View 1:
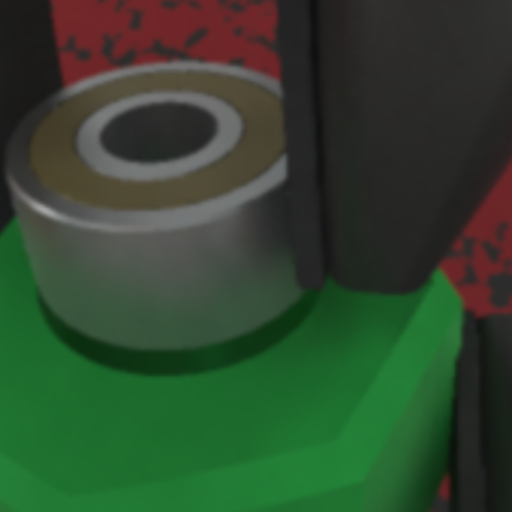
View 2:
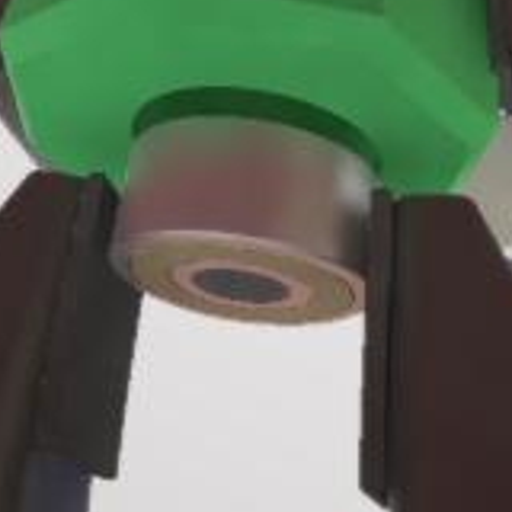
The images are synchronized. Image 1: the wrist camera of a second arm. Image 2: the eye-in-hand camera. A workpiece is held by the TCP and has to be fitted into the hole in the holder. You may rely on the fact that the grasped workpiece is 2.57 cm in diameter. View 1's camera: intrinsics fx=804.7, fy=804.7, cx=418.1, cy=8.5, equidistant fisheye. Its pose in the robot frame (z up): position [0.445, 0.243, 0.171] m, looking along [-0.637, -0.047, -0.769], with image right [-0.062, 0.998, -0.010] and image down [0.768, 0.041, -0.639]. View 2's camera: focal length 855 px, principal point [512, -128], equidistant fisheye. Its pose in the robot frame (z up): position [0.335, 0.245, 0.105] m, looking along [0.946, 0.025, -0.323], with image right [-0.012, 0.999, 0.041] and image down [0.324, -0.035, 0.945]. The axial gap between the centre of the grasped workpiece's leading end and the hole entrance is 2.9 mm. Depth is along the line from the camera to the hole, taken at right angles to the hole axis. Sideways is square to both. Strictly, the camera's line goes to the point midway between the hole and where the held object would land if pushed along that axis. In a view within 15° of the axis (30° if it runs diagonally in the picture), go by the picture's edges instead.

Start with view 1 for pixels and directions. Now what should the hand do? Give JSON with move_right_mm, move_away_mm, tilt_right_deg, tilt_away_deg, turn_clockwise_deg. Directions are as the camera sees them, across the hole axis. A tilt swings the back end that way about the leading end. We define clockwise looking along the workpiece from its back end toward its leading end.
{"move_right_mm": -0.2, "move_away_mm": 0.2, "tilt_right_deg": 0, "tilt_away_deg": 0, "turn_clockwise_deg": 0}
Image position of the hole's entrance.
[179, 268]
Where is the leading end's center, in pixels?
[177, 244]
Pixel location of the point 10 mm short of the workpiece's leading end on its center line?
[161, 147]
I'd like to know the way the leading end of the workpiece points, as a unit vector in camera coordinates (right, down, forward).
[-0.02, 0.93, 0.38]
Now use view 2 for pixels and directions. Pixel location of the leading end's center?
[254, 180]
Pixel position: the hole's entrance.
[255, 155]
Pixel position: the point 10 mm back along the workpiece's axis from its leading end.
[242, 271]
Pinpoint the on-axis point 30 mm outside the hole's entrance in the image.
[222, 442]
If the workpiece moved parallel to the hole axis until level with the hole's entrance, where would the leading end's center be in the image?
[257, 156]
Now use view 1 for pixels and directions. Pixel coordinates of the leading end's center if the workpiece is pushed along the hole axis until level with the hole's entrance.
[181, 269]
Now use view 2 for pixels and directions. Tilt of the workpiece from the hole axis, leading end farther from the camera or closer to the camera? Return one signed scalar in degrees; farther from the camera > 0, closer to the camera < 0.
0
